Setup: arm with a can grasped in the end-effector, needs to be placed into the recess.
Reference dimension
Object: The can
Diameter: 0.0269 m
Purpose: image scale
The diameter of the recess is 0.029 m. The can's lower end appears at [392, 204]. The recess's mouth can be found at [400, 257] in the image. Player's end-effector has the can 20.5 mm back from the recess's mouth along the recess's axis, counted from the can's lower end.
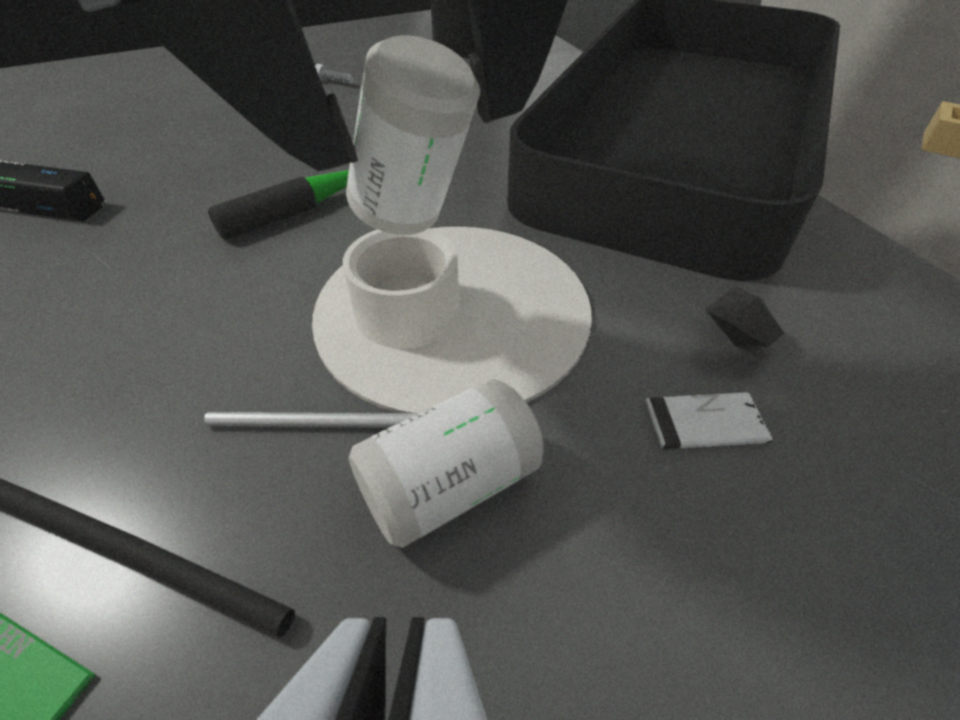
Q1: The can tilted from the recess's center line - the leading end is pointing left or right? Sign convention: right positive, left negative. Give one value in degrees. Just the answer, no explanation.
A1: -16

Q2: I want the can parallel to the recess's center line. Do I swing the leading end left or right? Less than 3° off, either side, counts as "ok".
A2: right

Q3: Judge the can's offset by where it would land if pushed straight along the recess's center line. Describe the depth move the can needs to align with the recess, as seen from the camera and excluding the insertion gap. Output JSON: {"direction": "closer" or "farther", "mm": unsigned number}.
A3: {"direction": "farther", "mm": 2.2}

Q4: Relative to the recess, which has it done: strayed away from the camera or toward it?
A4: toward

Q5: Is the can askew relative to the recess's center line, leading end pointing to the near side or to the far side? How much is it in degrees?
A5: 14° to the far side

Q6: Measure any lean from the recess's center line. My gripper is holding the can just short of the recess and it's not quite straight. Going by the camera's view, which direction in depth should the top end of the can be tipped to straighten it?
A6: Away from the camera

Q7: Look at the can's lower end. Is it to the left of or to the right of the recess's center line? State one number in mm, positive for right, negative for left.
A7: -0.3
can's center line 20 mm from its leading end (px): [406, 149]
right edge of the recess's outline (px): [445, 252]
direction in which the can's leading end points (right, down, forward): [-0.31, 0.51, 0.81]
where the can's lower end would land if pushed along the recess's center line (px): [400, 261]
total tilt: 21°
